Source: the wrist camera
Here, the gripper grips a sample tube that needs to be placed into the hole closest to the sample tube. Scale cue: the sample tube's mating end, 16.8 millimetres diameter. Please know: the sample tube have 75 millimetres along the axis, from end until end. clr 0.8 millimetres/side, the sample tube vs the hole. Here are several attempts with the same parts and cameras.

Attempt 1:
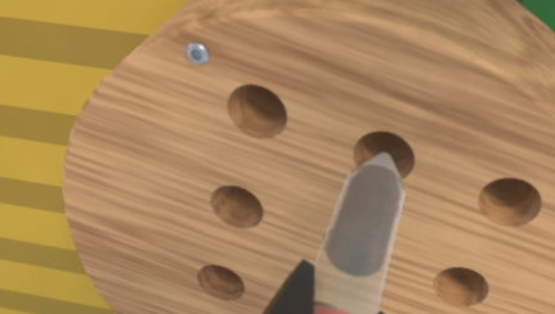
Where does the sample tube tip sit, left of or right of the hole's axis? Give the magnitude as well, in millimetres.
0 mm
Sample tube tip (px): [384, 158]
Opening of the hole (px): [383, 157]
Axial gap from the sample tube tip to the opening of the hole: 0 mm

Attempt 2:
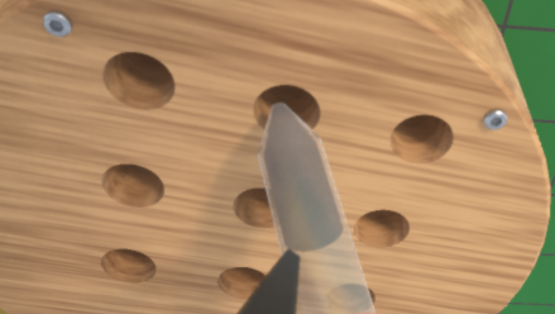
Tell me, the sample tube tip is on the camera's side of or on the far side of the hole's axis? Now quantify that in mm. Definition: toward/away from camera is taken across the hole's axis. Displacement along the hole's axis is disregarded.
Camera's side, 2 mm
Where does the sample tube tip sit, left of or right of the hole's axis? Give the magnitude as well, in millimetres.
Left, 2 mm
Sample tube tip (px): [278, 107]
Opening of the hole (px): [287, 112]
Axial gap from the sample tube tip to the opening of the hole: 1 mm

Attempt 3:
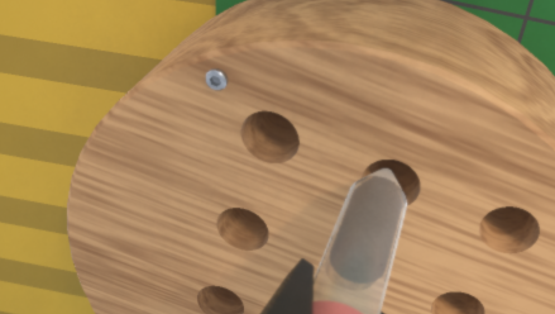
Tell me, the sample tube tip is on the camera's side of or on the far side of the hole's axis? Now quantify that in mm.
Camera's side, 5 mm
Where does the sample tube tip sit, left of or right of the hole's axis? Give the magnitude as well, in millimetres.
Left, 2 mm
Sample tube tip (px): [385, 174]
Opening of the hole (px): [390, 184]
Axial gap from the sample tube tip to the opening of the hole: 3 mm

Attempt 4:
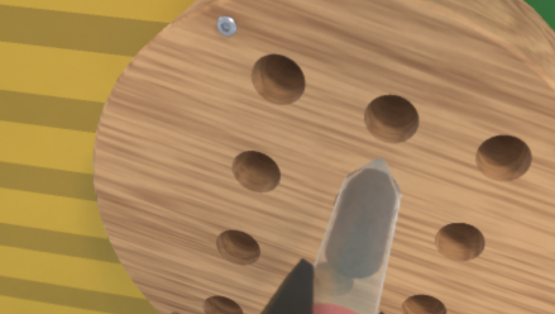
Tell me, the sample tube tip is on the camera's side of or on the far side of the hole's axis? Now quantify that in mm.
0 mm
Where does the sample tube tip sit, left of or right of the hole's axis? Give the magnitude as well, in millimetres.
0 mm
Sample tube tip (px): [379, 163]
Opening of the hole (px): [391, 119]
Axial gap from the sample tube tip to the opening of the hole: 27 mm
